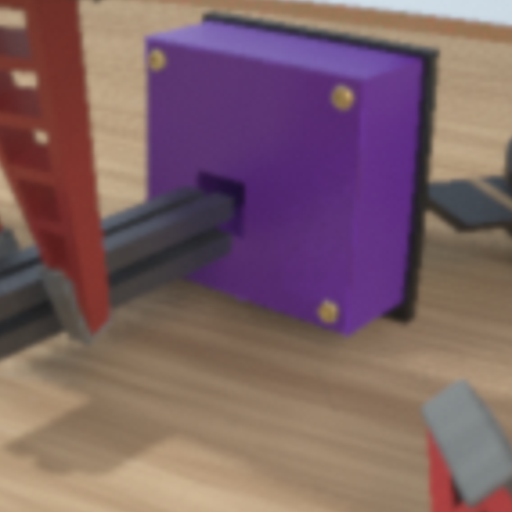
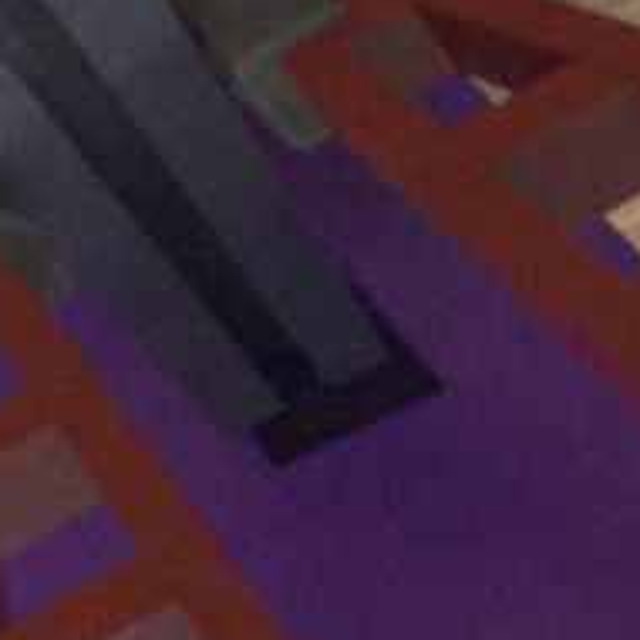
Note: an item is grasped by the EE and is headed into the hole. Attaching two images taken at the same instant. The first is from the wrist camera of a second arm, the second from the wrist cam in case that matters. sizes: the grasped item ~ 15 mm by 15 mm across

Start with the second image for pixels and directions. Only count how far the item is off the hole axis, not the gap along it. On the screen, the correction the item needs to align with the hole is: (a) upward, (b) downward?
(b) downward
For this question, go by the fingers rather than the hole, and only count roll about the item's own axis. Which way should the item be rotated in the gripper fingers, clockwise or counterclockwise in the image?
Counterclockwise
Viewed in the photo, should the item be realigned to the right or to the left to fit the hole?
Right
